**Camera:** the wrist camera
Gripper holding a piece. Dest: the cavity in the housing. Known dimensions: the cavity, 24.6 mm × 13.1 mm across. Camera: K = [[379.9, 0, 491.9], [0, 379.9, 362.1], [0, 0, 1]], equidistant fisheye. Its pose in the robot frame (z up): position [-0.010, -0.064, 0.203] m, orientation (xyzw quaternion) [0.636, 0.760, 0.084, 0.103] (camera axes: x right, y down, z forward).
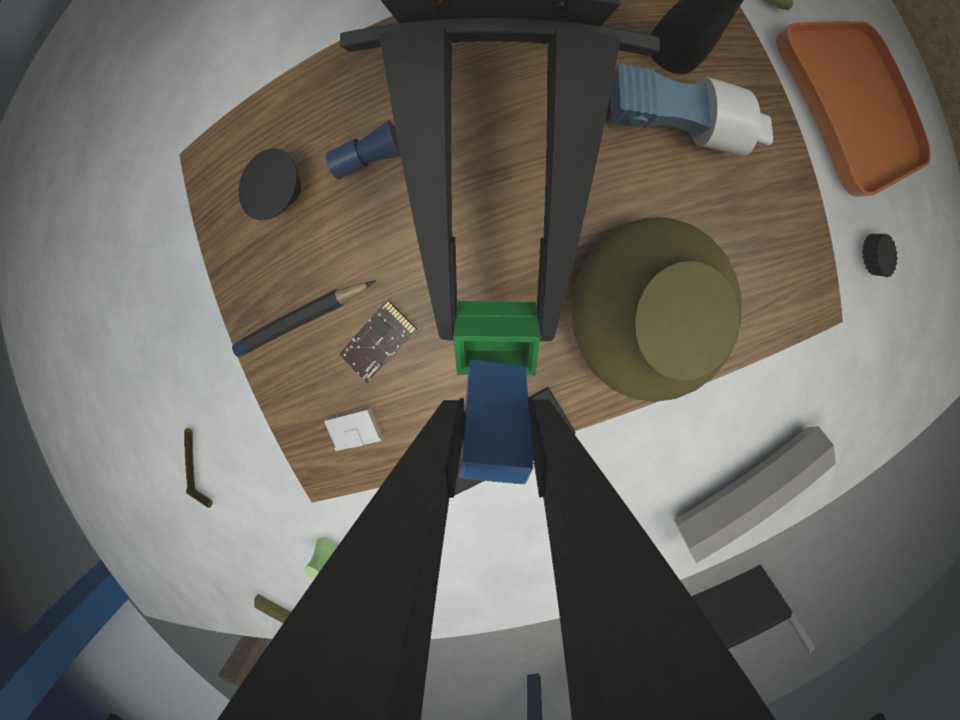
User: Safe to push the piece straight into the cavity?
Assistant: Not yet. Tilt the piece's tail end 3° to the far side, pivoting on its leading end. Roll it 10° counterclockwise, as seen from its tail end. Then guide it straight in.

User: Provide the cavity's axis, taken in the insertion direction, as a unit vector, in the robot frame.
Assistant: [-0.47, -0.11, -0.88]

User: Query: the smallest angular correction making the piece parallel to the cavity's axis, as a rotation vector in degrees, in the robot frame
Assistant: [0, 3, 0]

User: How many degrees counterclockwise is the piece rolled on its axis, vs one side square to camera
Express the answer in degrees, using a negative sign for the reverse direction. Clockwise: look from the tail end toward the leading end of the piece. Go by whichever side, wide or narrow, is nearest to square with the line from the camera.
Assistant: -10

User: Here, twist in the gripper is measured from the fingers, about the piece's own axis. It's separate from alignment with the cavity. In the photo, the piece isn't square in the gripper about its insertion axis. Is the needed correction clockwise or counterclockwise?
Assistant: Counterclockwise

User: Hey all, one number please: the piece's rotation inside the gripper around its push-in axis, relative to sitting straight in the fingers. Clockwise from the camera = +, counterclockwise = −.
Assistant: 10°
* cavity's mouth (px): (496, 357)
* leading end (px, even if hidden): (496, 370)
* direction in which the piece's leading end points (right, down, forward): [0.01, -0.65, 0.76]
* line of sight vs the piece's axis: 42°

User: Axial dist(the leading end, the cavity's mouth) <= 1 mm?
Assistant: no
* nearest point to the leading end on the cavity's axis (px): (496, 371)
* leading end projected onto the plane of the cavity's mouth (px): (496, 356)
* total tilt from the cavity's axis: 3°
